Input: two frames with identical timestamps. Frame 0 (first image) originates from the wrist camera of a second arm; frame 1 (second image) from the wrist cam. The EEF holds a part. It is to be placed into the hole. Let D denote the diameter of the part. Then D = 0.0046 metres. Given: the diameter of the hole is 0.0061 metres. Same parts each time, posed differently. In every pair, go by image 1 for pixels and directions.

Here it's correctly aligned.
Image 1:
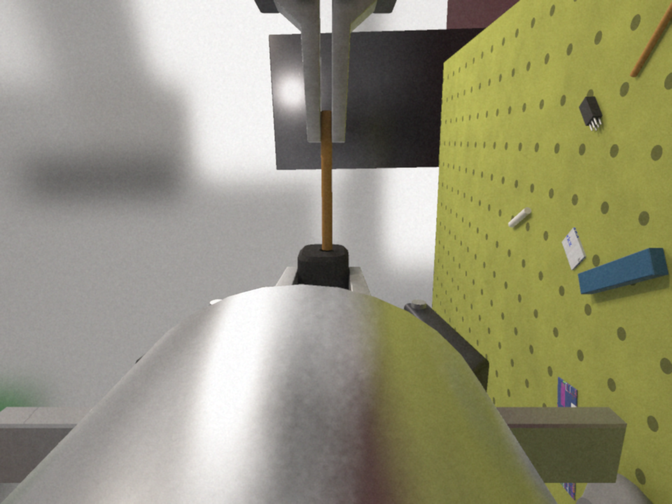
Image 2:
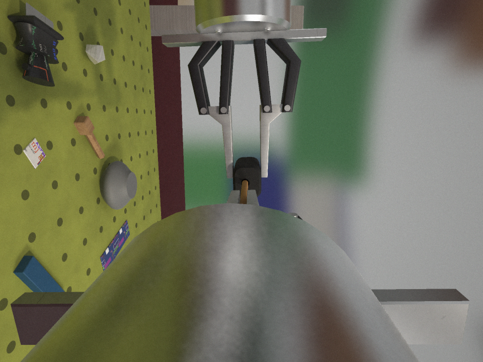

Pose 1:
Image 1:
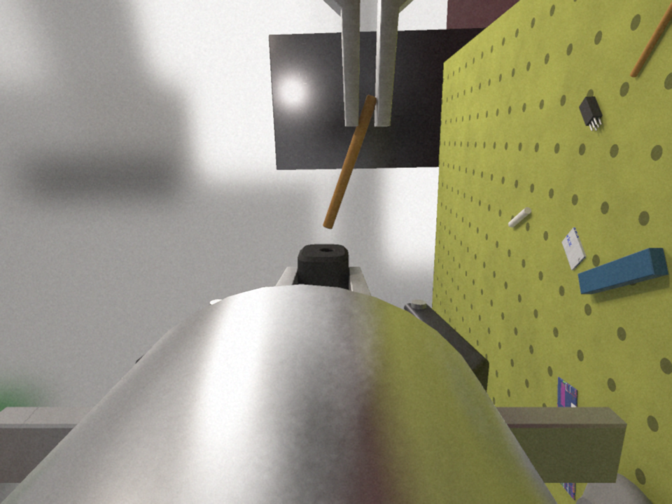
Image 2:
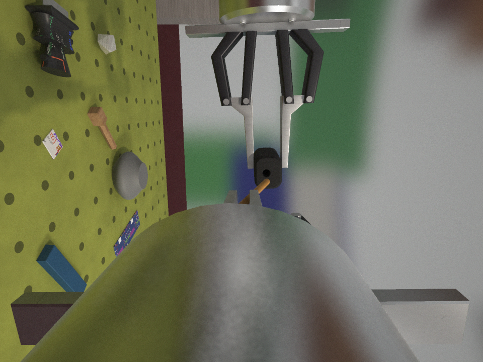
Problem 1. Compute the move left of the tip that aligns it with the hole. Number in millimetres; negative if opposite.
0.1
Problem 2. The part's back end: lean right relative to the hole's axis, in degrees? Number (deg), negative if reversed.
19
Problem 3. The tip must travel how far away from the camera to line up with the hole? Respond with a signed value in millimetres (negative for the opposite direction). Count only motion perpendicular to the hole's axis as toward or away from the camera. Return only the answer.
-4.2
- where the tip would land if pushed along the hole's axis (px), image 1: (327, 247)
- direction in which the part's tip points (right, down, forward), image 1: [-0.33, 0.92, 0.23]
